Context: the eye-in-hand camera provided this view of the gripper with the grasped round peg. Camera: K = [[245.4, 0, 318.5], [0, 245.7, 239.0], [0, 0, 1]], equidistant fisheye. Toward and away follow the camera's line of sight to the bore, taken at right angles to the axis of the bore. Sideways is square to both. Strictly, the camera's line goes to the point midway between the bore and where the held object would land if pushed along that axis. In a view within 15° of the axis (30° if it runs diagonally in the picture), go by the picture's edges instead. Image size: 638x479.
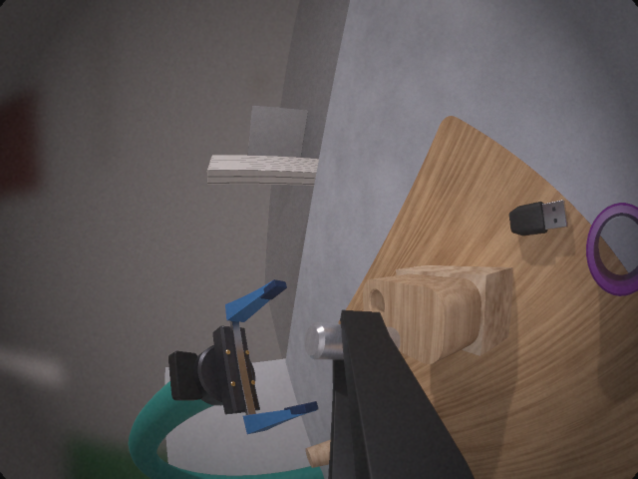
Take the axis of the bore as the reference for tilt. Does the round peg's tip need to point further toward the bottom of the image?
No
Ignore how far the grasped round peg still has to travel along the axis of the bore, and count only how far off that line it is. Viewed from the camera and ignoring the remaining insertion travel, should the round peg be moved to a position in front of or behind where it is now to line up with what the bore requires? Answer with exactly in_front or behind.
behind
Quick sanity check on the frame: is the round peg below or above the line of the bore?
Below
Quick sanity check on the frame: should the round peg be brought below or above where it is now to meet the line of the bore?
Above
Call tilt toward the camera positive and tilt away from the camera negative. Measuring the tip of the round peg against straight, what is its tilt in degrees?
-13°
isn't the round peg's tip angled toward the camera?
no
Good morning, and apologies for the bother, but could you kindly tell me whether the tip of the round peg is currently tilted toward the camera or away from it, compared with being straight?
Away
